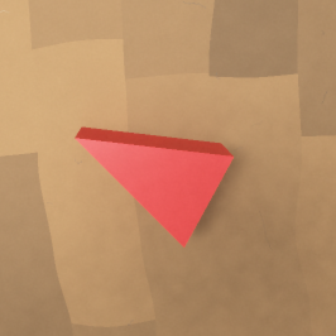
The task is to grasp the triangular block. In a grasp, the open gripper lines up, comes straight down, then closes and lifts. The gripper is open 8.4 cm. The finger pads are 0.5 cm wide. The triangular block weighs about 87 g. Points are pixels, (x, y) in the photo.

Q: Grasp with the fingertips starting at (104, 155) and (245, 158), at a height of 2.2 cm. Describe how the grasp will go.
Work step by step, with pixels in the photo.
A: Way in: a finger hits the triangular block at (95, 159).
Answer: A finger hits the triangular block on the way in.
